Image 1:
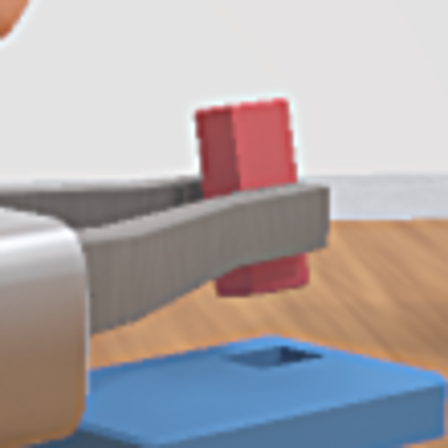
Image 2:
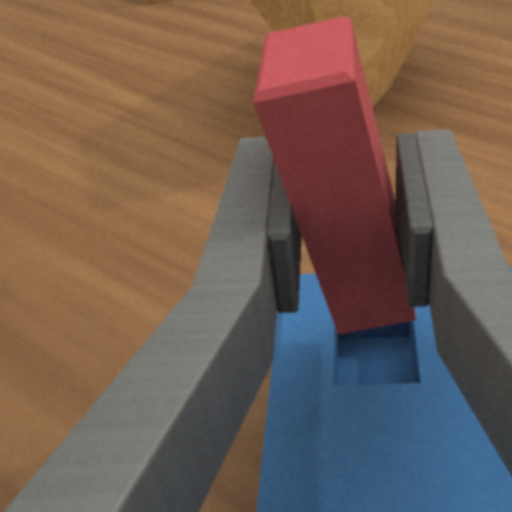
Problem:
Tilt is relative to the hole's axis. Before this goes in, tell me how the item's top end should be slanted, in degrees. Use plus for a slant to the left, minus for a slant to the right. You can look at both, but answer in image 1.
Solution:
-8°
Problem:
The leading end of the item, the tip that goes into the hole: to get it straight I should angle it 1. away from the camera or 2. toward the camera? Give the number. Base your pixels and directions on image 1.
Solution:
1
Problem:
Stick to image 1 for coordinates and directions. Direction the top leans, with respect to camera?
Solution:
Away from the camera.
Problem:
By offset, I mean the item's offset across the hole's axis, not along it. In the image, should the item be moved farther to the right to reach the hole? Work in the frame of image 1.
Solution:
Yes
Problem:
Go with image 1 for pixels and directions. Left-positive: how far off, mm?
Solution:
2 mm
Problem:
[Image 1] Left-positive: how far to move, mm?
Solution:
-2 mm
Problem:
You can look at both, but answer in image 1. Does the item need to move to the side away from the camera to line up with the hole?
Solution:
Yes
